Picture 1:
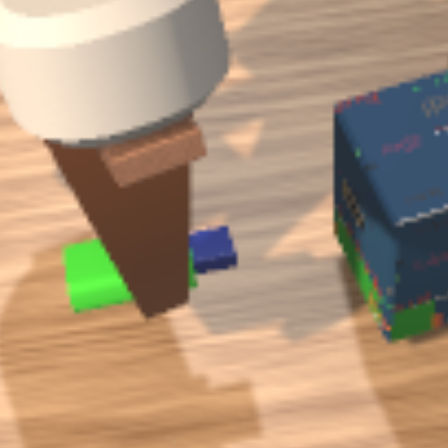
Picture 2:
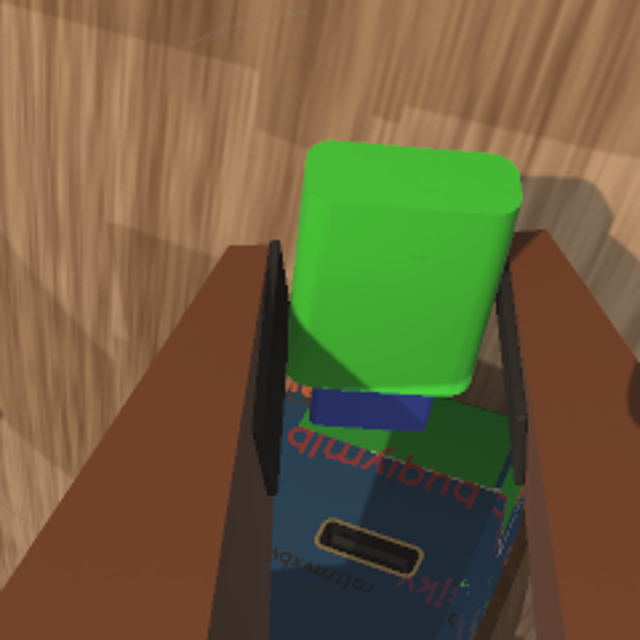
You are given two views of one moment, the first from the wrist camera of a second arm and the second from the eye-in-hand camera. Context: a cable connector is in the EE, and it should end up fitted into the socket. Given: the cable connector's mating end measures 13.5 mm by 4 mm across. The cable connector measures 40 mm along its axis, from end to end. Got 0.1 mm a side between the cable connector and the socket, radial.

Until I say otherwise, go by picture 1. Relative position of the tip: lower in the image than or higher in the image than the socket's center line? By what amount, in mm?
0 mm
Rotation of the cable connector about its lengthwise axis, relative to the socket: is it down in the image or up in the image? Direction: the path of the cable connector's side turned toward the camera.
Up
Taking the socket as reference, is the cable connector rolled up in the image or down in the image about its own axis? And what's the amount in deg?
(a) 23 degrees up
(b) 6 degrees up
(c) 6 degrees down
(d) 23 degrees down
a
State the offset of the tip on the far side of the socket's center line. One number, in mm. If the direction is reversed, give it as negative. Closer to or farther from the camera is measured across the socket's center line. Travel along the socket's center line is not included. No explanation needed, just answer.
0
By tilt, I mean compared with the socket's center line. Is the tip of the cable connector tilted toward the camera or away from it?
toward
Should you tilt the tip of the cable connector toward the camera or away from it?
away
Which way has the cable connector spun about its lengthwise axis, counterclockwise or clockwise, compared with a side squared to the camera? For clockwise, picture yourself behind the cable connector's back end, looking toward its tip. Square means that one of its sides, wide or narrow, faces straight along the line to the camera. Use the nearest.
Clockwise
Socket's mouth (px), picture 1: [354, 207]
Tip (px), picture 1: [232, 245]
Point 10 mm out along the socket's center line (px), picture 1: [315, 219]
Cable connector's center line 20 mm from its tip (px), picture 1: [149, 262]
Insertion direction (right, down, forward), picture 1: [0.92, -0.30, 0.26]
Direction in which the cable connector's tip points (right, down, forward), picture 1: [0.96, -0.20, 0.20]
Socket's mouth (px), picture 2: [368, 547]
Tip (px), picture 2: [367, 416]
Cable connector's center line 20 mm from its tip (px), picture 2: [388, 310]
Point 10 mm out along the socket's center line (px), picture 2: [368, 509]
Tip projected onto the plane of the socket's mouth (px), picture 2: [368, 547]
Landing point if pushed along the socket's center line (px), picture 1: [354, 207]
